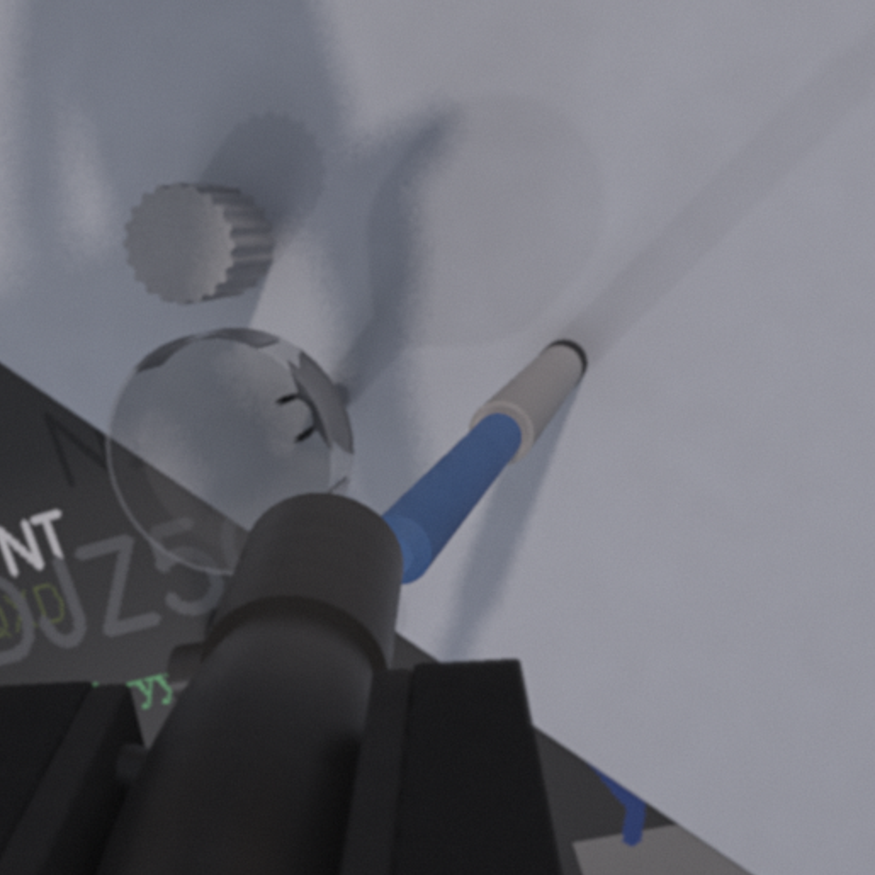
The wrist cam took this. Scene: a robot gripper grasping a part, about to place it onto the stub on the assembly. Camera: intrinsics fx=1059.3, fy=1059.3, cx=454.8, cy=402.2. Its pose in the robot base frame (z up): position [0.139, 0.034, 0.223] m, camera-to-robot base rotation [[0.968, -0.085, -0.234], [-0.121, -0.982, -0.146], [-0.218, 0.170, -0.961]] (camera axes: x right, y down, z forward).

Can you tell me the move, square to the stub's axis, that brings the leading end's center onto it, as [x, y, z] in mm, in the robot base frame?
[2.8, -2.7, 0.0]

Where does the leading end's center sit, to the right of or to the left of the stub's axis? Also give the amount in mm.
3 mm left

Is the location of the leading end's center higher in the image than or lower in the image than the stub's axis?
higher

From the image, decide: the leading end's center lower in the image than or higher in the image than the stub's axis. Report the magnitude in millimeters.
2 mm higher

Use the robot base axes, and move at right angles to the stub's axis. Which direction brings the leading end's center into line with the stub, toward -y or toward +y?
-y

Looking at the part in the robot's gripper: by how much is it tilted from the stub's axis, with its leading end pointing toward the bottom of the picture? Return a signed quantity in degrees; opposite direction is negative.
-13

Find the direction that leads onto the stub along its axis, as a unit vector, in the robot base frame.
[0.00, 0.00, -1.00]
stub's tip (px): (392,555)
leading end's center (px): (324,561)
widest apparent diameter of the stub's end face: 41 px
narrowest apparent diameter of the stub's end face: 38 px
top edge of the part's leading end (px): (319,490)
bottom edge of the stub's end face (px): (392,575)
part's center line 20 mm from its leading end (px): (281,722)
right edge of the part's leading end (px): (403,558)
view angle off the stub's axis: 24°
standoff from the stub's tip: 10 mm
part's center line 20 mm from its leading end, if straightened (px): (221,657)
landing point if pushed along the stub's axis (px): (359,528)
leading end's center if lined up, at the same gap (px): (361,590)
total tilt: 17°
